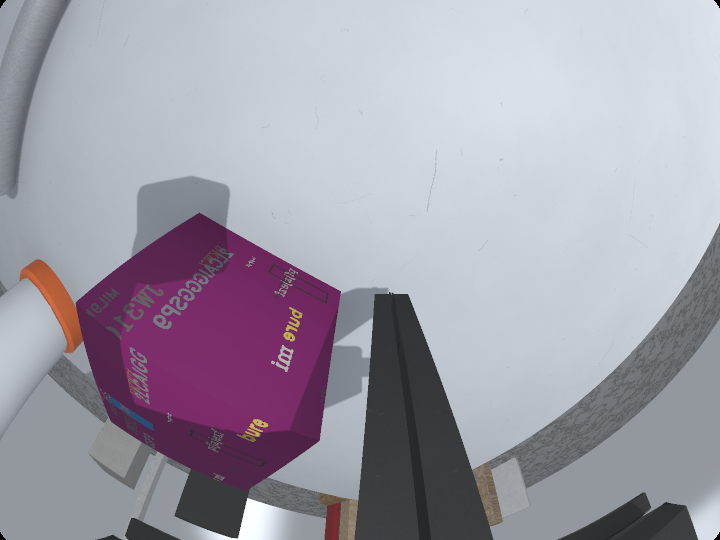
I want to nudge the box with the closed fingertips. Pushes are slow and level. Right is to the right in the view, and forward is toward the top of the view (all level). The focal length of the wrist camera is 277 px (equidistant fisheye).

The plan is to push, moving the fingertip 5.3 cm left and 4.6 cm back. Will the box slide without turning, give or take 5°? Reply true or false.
false

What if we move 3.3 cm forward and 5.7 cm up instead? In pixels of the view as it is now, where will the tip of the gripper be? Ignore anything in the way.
(423, 333)

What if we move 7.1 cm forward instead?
(398, 114)

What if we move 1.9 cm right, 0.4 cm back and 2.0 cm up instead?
(443, 341)
